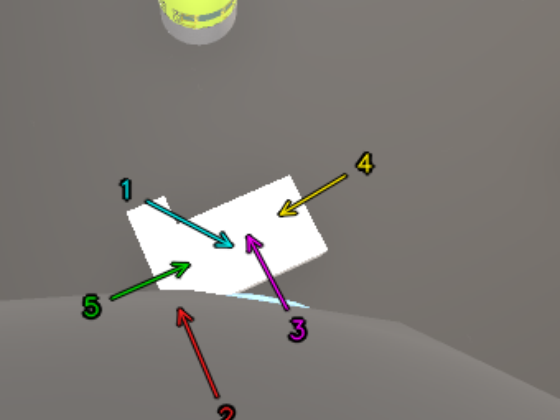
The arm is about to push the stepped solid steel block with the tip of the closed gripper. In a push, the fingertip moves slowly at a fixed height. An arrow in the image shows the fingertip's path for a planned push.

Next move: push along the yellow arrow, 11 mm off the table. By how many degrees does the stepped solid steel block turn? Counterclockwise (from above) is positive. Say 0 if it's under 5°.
0
